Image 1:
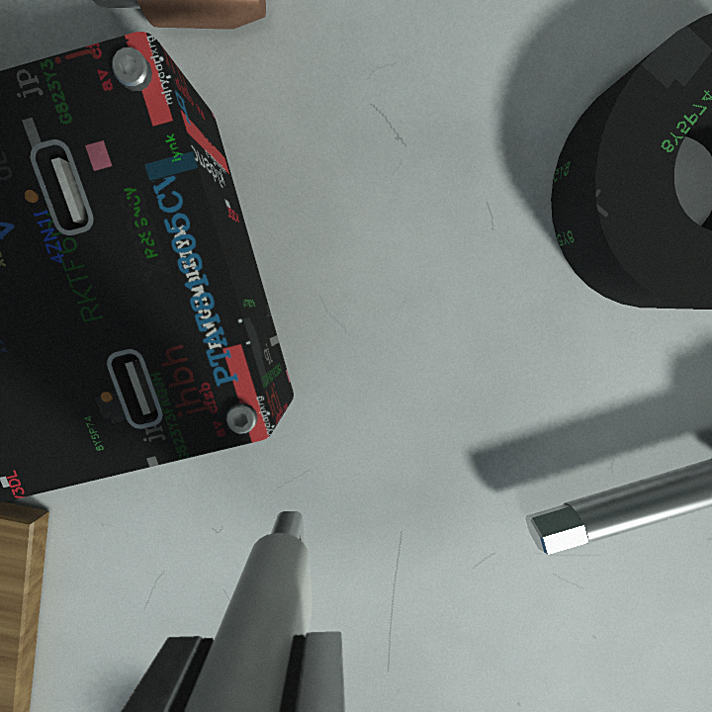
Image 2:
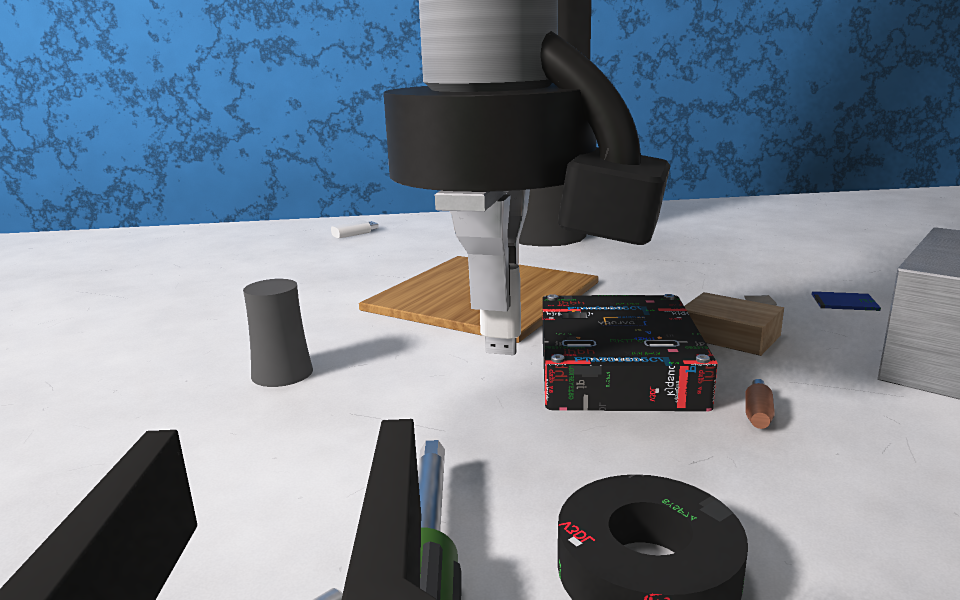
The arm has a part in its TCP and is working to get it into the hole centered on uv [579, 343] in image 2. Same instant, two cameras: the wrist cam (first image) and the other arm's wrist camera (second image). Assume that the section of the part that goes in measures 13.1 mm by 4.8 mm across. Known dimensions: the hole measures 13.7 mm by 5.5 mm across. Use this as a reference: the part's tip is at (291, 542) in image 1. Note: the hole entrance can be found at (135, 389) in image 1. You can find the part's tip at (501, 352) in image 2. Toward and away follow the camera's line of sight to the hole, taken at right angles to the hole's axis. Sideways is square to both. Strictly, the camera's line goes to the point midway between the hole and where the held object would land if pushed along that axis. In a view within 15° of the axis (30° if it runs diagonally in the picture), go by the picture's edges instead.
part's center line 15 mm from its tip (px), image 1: (272, 614)
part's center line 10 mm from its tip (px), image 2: (500, 330)
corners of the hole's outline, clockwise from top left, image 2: (563, 340), (593, 340), (594, 345), (564, 345)
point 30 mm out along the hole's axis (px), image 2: (580, 280)
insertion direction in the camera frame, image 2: [0.03, 0.94, 0.34]
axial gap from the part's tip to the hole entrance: 6 mm
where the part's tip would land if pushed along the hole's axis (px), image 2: (501, 364)
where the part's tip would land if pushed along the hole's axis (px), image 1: (296, 523)
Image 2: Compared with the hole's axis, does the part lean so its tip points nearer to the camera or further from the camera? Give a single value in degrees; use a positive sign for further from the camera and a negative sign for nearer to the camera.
0
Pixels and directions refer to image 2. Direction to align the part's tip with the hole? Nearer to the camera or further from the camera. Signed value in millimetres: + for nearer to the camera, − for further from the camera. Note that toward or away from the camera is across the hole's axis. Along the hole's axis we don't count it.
-23
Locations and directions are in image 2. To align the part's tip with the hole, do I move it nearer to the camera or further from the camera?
further
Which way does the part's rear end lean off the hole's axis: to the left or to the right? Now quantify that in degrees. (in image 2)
0 degrees
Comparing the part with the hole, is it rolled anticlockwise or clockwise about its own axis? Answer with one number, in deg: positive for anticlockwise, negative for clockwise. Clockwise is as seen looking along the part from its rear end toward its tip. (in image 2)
-12
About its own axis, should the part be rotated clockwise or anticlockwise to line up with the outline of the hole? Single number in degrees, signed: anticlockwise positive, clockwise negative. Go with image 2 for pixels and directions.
12
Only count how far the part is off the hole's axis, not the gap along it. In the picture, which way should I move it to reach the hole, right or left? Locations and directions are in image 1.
left
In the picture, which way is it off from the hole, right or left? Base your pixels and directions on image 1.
right
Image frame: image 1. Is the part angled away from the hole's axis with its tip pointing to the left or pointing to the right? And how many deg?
0 degrees
